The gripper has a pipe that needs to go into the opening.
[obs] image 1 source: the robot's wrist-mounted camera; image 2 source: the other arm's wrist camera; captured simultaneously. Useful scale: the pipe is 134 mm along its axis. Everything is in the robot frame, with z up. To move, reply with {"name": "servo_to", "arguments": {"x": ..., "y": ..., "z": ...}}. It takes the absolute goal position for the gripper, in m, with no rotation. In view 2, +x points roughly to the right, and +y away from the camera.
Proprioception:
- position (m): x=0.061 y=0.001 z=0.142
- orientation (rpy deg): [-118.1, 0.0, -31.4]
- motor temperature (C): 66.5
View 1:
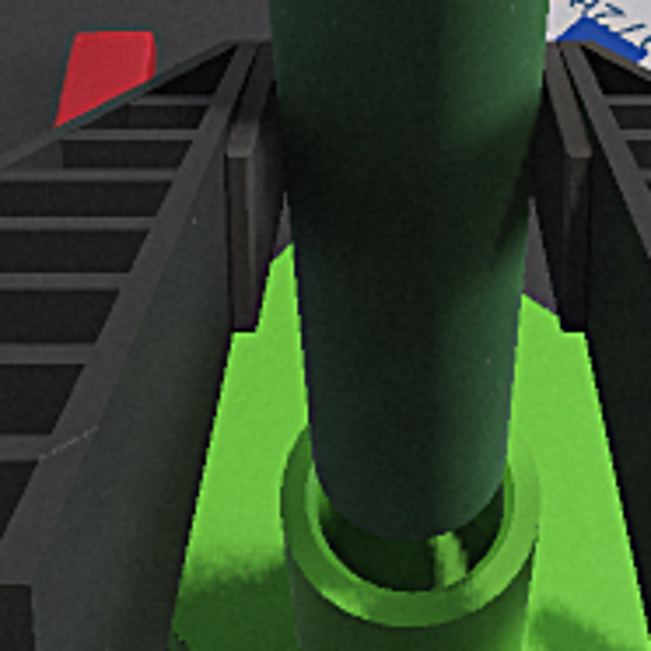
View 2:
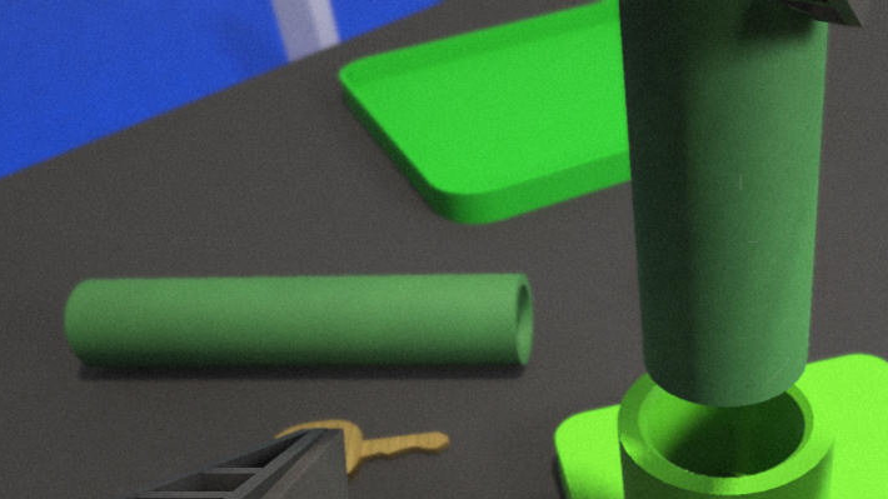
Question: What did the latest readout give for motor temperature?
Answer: 66.5 C
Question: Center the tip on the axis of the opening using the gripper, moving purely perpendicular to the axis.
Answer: {"name": "servo_to", "arguments": {"x": 0.061, "y": 0.001, "z": 0.142}}
